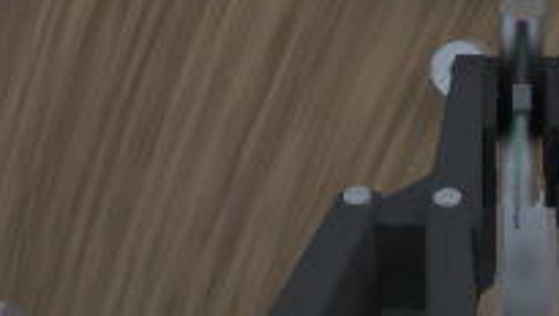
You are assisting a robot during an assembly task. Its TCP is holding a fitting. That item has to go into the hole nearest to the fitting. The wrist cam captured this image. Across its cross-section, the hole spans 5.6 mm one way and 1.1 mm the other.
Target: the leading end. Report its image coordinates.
(517, 220)
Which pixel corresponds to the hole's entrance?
(516, 220)
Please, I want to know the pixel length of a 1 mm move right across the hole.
4.1
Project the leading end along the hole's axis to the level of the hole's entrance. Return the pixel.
(518, 232)
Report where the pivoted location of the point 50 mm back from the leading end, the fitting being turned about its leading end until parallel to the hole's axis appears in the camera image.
(504, 45)
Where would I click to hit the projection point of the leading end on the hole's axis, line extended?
(516, 208)
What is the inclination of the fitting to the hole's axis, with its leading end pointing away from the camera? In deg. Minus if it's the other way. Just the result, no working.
-2
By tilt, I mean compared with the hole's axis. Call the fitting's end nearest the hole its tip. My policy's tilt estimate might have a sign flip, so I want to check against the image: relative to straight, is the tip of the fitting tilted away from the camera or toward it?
The tip is tilted toward the camera.
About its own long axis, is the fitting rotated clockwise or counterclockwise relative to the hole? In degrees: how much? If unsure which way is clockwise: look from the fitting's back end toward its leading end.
Unclear from this view: probably between 8° clockwise and 35° counterclockwise. I'd look again from closer, or from another side.
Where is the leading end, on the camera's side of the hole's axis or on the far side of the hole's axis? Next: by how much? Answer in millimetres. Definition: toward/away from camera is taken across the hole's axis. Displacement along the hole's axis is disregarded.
camera's side, 4.0 mm
